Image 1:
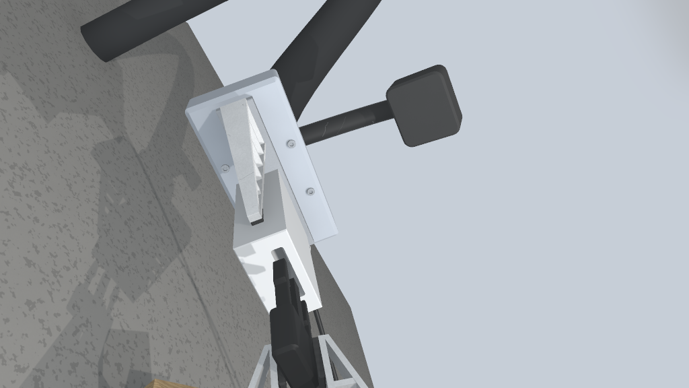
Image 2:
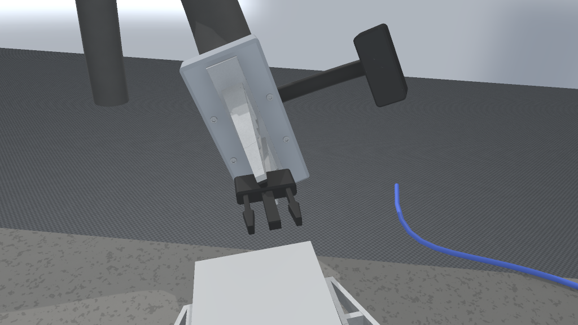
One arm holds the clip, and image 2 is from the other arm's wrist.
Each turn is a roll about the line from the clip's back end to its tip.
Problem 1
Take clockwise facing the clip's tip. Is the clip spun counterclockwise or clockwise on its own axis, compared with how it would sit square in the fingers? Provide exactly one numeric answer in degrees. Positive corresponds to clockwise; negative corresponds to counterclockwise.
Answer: 15
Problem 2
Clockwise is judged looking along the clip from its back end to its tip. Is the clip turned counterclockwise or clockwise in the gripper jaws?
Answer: counterclockwise
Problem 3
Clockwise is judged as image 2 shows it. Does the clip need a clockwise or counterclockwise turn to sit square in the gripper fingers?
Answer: counterclockwise
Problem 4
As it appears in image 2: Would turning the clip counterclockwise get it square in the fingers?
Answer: yes
